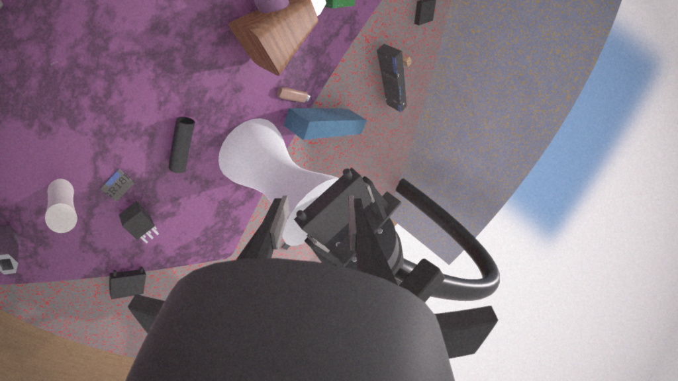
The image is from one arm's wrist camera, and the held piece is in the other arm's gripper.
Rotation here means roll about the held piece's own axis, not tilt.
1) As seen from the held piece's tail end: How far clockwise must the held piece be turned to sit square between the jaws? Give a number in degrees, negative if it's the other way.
6
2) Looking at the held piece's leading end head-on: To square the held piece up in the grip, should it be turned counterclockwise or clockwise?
Counterclockwise
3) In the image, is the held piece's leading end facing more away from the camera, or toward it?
Toward
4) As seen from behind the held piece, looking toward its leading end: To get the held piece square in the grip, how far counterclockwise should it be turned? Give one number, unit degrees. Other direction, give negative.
-6
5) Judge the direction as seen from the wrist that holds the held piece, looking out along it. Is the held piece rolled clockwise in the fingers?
No
